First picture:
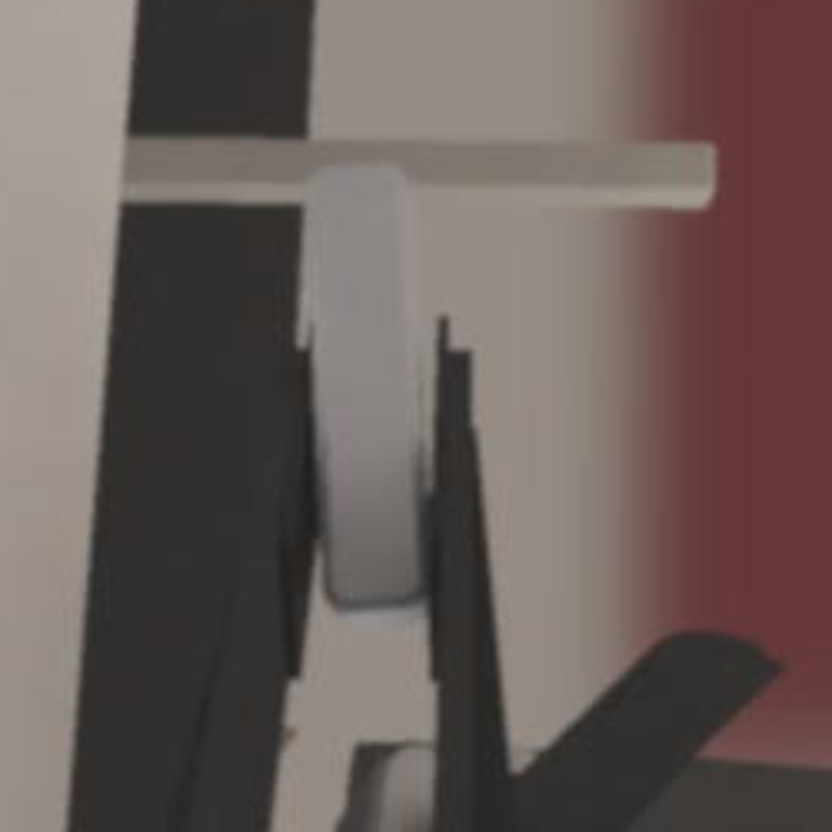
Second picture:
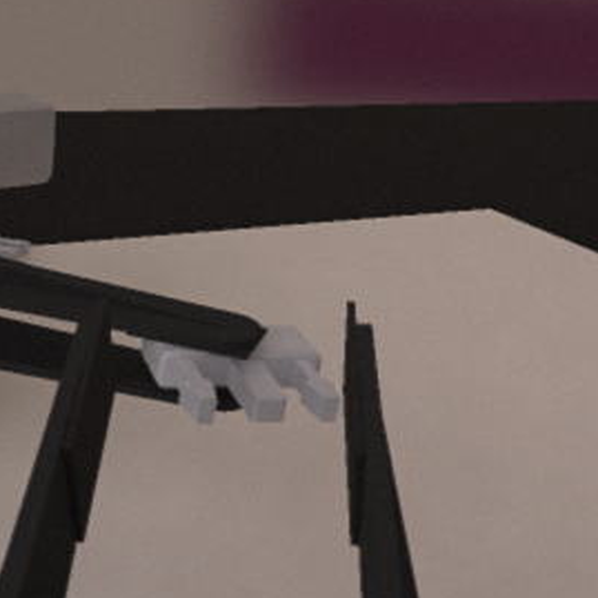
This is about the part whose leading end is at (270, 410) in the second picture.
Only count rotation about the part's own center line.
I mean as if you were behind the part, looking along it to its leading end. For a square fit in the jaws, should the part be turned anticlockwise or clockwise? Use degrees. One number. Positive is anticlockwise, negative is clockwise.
-5
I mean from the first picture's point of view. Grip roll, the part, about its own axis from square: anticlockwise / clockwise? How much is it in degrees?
5 deg anticlockwise
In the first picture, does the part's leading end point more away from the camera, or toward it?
Away
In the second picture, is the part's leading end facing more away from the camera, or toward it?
Toward
